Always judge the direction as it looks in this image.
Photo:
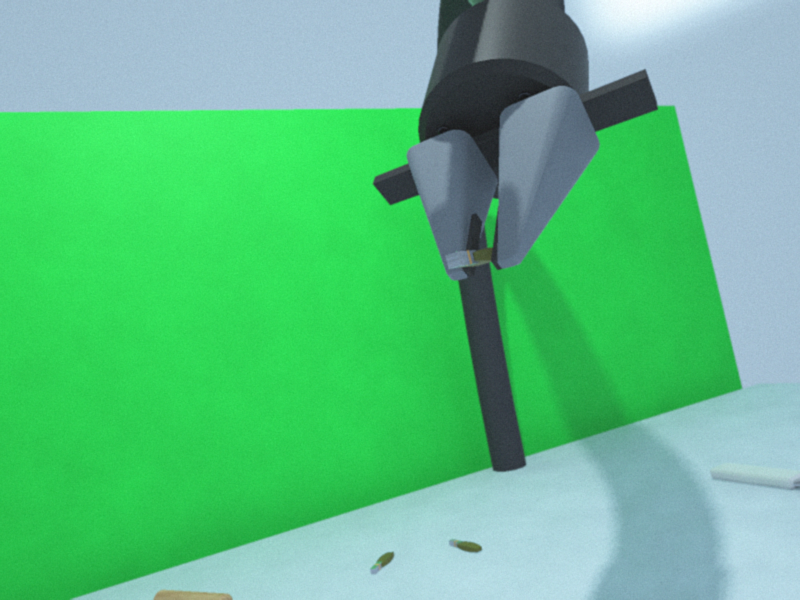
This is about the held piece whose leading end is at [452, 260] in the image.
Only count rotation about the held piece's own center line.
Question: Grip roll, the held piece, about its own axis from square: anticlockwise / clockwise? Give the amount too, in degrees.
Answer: anticlockwise, 1°
